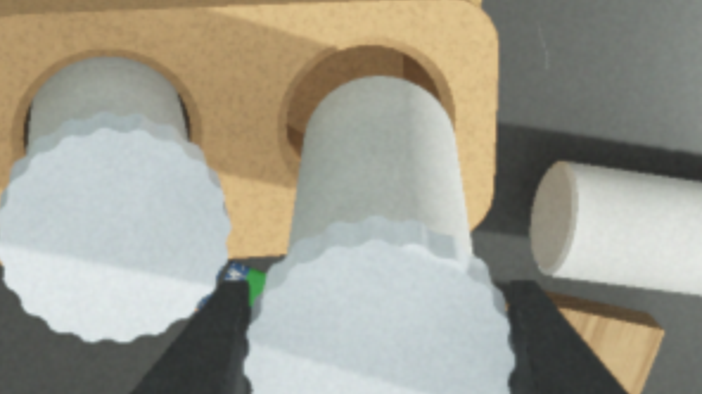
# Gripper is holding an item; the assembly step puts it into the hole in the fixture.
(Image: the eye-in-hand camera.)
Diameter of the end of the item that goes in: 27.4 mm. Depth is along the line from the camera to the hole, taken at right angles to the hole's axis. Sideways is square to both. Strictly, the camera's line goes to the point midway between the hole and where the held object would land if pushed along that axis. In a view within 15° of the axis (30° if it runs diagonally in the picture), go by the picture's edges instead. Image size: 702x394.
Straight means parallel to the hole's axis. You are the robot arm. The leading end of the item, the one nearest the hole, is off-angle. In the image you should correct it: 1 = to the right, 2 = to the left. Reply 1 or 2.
2
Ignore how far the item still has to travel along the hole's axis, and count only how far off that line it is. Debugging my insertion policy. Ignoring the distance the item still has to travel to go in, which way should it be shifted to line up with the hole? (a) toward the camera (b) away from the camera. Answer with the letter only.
a
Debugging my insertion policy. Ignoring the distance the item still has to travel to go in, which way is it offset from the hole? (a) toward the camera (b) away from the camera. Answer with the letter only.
b
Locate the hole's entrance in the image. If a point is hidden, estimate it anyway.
(367, 125)
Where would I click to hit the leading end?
(379, 146)
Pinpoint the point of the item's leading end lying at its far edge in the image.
(412, 202)
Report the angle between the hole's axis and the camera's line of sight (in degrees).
22°
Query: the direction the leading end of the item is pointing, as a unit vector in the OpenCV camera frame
[0.00, -0.33, 0.94]
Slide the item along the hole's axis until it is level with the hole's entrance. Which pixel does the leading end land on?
(373, 136)
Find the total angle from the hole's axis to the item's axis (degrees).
12°
